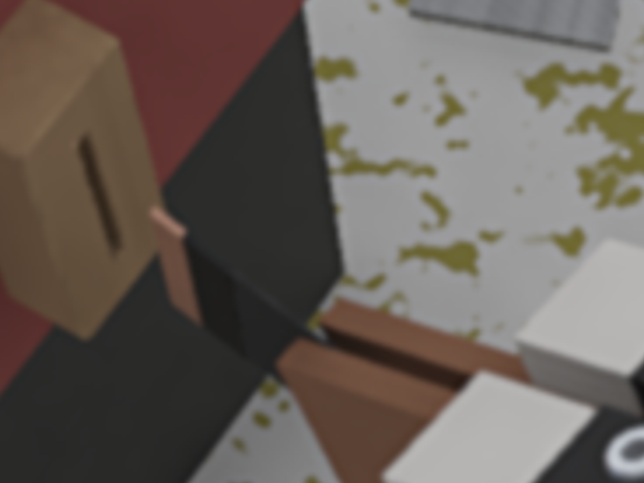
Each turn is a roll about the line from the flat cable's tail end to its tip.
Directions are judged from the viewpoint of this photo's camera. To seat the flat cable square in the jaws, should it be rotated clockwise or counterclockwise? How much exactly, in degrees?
clockwise, 7.9°
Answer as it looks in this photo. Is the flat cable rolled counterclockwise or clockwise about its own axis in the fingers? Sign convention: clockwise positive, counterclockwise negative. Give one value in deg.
-7.9
